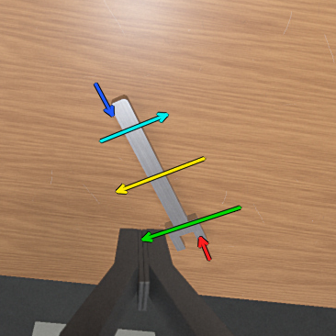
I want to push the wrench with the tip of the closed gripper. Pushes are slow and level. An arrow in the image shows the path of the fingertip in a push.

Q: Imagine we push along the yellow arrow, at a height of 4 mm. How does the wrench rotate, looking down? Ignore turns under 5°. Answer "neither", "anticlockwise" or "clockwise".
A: anticlockwise
